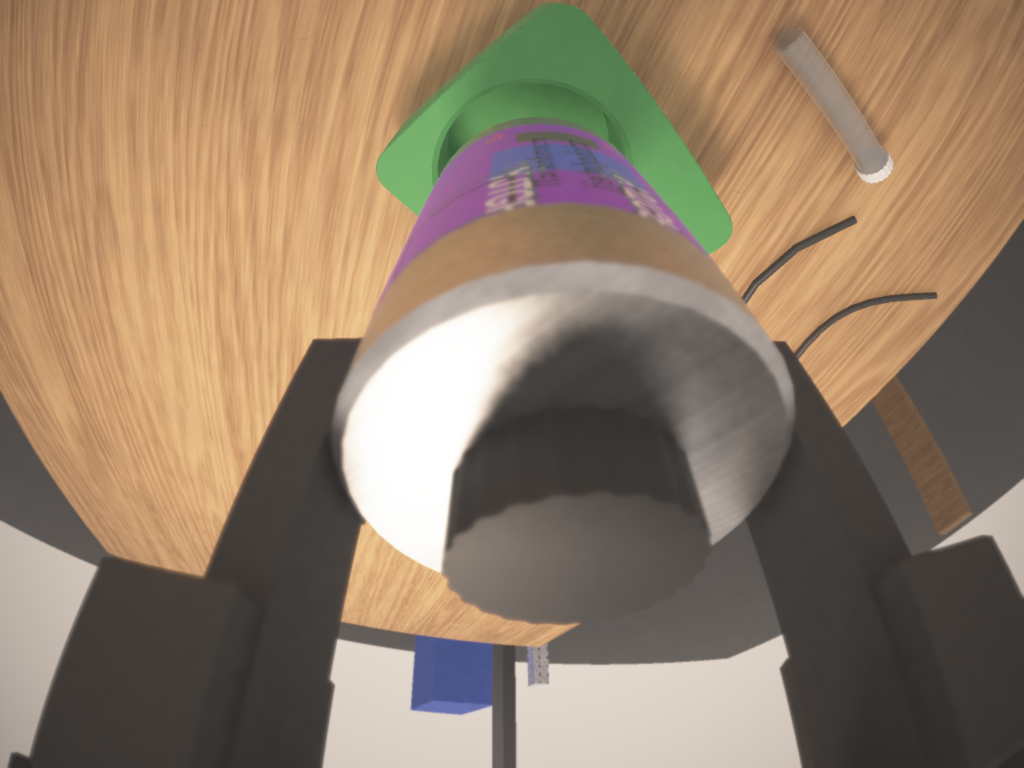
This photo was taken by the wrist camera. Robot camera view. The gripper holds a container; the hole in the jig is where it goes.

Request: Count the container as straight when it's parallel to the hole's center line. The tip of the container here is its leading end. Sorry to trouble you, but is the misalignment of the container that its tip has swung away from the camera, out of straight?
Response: Yes

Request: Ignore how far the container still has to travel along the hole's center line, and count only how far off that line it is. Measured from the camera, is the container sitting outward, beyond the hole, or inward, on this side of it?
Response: Inward
